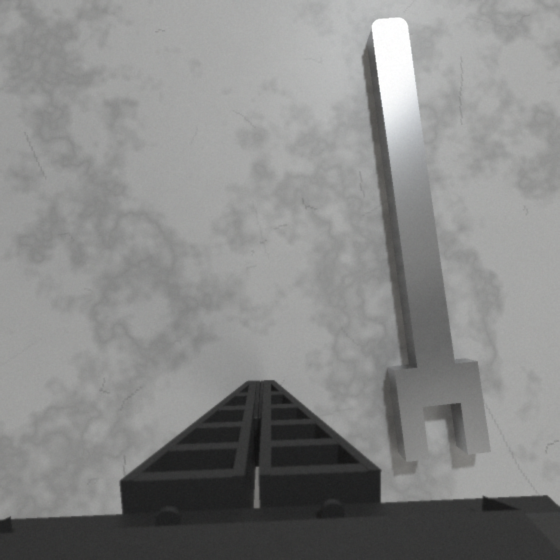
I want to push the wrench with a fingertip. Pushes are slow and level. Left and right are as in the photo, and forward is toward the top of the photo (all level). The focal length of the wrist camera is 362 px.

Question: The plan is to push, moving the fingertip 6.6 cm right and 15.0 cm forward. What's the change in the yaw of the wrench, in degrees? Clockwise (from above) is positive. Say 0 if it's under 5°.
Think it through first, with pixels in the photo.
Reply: The push goes from [261, 400] to [409, 61].
In the photo, it goes mostly up.
The center of mass is at [415, 248].
The push's line passes left of the center of mass.
Pushing up, left of the center of mass, turns it clockwise.
Answer: 11

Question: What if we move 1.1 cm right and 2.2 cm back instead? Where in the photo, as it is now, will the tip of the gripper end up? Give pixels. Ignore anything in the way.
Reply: [286, 454]
